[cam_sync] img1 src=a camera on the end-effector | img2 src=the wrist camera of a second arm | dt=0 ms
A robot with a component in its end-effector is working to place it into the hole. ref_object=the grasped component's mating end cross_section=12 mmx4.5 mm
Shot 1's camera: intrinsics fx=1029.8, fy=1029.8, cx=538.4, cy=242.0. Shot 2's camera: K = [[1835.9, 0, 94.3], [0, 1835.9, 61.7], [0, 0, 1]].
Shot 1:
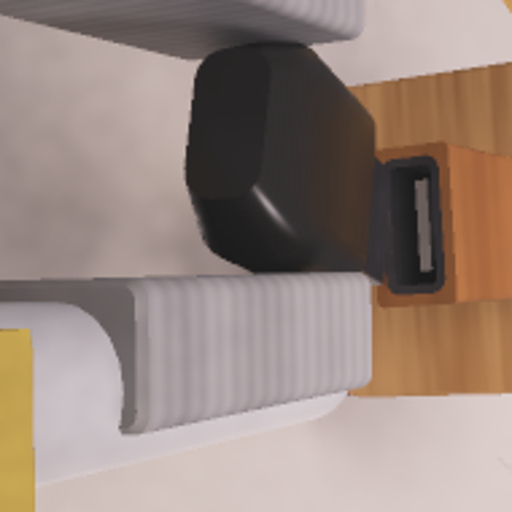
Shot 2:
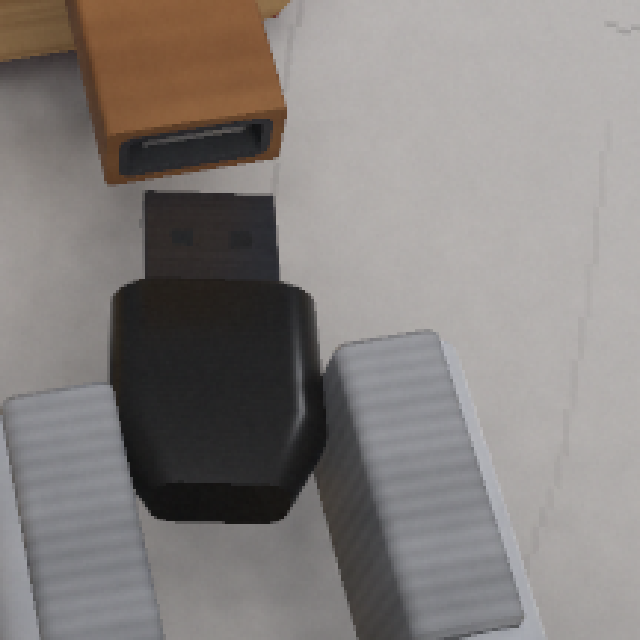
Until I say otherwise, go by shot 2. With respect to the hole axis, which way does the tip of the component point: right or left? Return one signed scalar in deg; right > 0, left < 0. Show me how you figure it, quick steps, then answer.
Tip at (207, 206)
30 mm back along its center line: (218, 487)
If it were straight, that would be at (285, 516)
The difference has a component of 56.5 px left
At about 12.12 px/mm, that's 56.5 / 12.12 = 4.7 mm
Its rear end leans asin(4.7 / 30) = 9° that way, so its tip points right
So: 9
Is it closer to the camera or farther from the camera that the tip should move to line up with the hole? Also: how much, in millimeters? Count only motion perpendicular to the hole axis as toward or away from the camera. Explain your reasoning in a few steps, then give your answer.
Shot 2: tip at (207, 206), hole at (195, 147)
Shot 1: tip at (367, 227), hole at (412, 225)
Let g be the gap along the axis, d the offset away from shot 2's camera, and s the offset to the right in shot 2
s ≈ -0.3 mm
In shot 2 it looks 5.6 mm out along the axis: 0.88 g + 0.48 d = 5.6
In shot 1 it looks 4.6 mm out along the axis: 0.48 g + 0.83 d - 0.28 s = 4.6
Solving: g = 5.0 mm, d = 2.6 mm
So: closer, 2.6 mm
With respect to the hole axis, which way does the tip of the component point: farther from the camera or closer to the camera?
farther
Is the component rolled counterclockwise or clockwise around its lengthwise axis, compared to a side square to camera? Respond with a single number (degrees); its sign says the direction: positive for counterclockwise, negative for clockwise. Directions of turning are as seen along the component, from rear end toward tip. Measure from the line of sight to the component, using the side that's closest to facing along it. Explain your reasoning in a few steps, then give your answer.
Across its tip, its midline runs from (142, 204) to (271, 208)
Square to the camera, that would run from (142, 208) to (272, 204)
So it's rolled about 6° clockwise
So: -6
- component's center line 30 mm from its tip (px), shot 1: (236, 129)
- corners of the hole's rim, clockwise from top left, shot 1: (387, 168), (430, 163), (437, 283), (394, 286)
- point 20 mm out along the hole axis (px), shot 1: (302, 218)
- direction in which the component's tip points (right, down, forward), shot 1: [0.16, 0.23, 0.96]
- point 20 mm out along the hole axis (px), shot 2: (244, 342)
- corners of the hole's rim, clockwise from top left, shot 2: (129, 144), (263, 122), (258, 150), (128, 171)
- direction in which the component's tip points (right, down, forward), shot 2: [0.01, -0.70, 0.71]
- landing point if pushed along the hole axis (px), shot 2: (195, 160)
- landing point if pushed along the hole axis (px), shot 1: (391, 229)
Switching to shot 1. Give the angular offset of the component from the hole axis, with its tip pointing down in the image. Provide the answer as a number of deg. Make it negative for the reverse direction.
13
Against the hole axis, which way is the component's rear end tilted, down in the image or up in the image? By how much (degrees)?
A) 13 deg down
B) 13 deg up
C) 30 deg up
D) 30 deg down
B
